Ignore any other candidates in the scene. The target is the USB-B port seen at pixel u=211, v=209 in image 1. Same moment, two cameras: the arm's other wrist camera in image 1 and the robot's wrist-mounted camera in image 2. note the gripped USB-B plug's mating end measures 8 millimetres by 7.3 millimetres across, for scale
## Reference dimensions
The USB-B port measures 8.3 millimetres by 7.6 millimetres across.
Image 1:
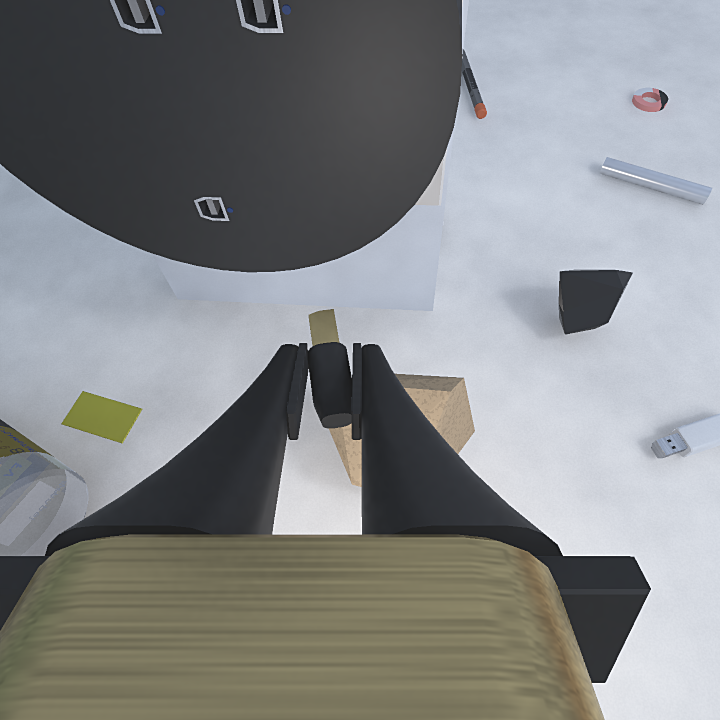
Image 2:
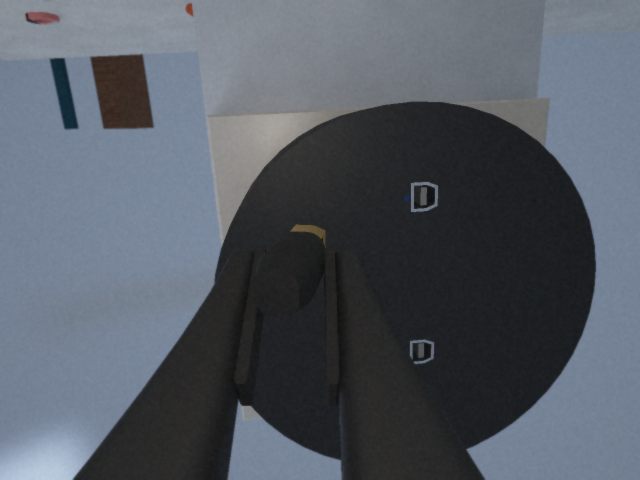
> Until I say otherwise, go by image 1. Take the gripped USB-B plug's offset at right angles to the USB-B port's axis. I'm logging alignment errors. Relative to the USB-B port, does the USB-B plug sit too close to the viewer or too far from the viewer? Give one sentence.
It sits too close to the viewer.
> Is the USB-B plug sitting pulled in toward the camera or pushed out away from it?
Pulled in toward the camera, 17 mm.
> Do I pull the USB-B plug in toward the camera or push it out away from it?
Push it out away from the camera, 17 mm.
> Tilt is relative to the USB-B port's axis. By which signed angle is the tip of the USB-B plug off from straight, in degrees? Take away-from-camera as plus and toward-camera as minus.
+6°
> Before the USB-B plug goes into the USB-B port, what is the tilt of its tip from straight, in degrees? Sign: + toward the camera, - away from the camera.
-6°
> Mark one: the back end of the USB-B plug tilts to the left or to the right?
right
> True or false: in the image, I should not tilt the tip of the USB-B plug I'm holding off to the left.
True
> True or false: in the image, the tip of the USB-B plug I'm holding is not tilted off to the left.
False
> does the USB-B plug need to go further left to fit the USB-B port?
yes
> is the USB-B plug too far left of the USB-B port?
no
